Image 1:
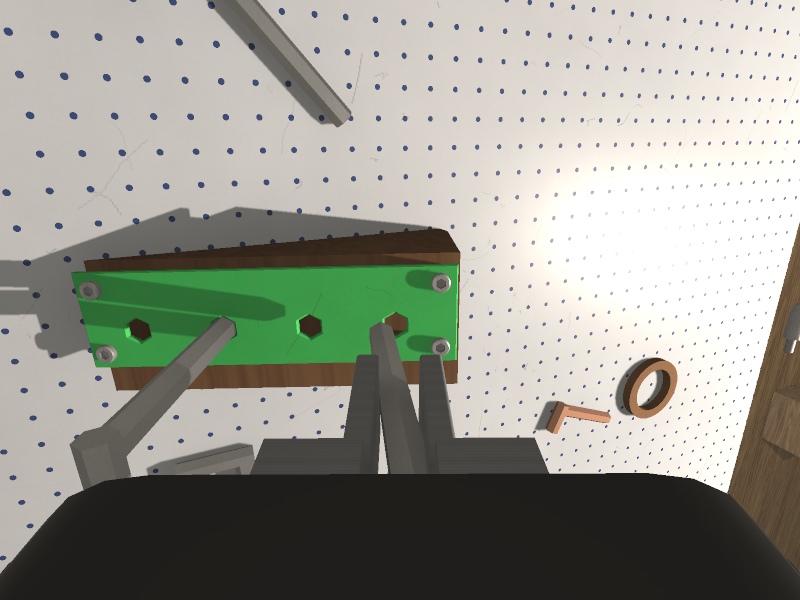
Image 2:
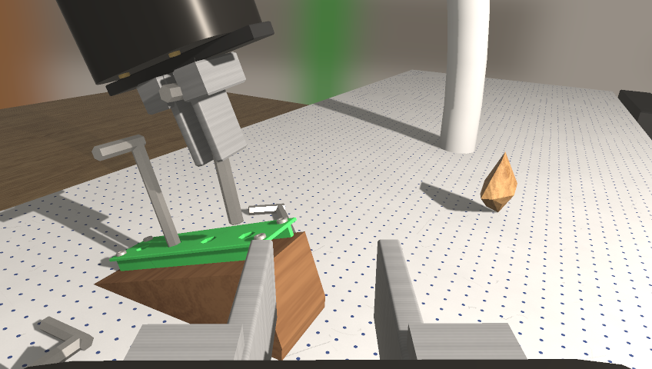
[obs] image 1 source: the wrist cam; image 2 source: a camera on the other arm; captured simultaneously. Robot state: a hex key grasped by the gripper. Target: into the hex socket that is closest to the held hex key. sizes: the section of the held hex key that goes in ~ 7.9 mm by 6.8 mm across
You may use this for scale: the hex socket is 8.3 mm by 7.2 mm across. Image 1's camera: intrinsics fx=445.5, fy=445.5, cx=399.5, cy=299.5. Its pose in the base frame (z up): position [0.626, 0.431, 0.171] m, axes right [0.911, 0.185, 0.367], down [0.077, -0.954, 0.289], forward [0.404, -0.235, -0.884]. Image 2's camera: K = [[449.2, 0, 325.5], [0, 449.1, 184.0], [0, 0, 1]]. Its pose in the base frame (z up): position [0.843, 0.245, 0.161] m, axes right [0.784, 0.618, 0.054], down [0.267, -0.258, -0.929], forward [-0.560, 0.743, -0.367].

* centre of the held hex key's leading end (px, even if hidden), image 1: (380, 332)
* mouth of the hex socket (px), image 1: (395, 325)
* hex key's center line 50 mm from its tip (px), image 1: (400, 427)
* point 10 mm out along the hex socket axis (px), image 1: (395, 337)
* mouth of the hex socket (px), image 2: (246, 235)
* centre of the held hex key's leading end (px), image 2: (236, 222)
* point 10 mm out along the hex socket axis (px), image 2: (240, 217)
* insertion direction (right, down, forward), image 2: [0.28, 0.94, 0.20]
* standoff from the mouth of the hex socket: 7.4 mm
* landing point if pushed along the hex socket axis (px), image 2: (241, 235)
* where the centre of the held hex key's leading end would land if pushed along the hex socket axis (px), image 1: (381, 324)
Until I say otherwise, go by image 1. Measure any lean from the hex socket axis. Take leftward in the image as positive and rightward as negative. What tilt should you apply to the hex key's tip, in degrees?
-7°
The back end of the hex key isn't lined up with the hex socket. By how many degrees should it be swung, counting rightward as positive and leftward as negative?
-7°
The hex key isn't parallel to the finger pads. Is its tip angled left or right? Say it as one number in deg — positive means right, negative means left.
-7
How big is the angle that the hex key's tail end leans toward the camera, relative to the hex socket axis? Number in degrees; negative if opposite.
1
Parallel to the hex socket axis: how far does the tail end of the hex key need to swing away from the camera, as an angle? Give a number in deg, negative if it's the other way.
1
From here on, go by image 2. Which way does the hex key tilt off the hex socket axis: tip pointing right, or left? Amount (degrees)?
left, 5°
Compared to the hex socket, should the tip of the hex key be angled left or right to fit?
Right.
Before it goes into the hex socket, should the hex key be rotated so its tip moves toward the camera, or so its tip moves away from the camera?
It should be rotated so its tip moves toward the camera.
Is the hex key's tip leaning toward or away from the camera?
It's leaning away from the camera.
